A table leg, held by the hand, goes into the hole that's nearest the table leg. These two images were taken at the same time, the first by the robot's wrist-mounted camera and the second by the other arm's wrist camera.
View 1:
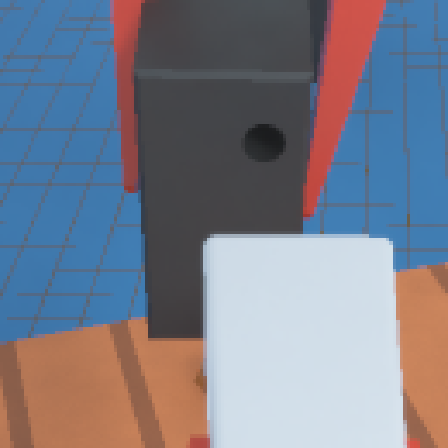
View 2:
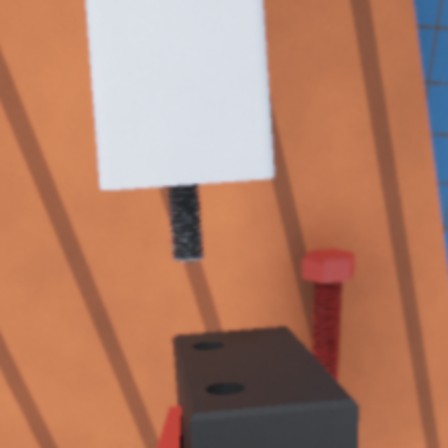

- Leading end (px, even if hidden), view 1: (292, 262)
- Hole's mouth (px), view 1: (264, 143)
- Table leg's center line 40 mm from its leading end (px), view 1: (300, 431)
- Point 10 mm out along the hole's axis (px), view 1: (264, 177)
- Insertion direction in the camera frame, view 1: [0.01, -0.75, 0.67]
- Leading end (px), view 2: (188, 258)
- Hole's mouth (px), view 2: (225, 388)
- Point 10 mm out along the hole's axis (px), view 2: (222, 334)
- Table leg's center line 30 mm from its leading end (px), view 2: (174, 65)
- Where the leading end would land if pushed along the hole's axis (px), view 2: (196, 378)
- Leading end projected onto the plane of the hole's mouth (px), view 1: (289, 182)
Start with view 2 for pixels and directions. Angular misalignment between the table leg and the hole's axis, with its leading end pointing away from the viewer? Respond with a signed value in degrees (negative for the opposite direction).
4
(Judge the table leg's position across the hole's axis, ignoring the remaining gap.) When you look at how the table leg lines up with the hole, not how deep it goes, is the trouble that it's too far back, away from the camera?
Yes
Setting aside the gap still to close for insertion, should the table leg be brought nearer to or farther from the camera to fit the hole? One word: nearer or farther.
nearer
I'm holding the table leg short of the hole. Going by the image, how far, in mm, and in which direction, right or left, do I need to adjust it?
5 mm, right
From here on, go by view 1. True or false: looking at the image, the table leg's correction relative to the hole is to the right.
False
